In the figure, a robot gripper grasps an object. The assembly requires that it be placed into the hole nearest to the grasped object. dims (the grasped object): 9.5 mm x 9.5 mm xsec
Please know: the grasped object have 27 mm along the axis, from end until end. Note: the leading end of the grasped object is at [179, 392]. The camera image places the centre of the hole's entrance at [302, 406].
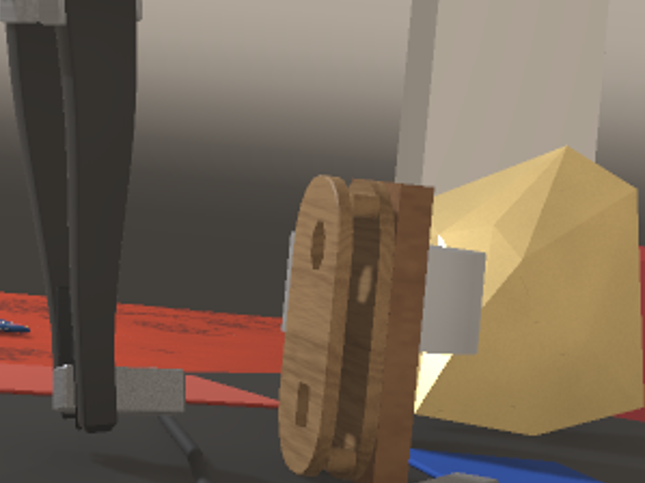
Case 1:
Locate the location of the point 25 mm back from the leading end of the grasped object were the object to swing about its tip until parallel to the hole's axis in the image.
[66, 382]

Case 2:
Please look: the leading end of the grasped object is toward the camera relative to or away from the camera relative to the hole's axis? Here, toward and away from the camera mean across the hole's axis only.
away

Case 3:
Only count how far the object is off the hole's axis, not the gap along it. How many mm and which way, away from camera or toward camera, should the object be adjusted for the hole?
5.0 mm toward the camera.

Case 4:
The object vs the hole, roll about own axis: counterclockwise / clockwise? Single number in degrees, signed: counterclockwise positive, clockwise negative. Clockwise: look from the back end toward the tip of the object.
12

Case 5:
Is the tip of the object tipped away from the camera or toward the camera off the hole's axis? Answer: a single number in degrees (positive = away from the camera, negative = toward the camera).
7

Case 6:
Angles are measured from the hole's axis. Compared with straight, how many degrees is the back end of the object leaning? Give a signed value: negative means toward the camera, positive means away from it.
-7°

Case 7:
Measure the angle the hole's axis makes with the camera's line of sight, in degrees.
75°

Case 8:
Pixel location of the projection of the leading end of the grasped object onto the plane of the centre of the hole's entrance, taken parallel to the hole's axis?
[296, 403]

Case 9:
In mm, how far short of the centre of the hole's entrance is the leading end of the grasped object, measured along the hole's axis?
26.5 mm

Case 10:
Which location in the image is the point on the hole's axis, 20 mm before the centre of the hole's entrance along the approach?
[212, 397]

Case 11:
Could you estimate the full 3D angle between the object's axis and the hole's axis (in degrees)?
7°
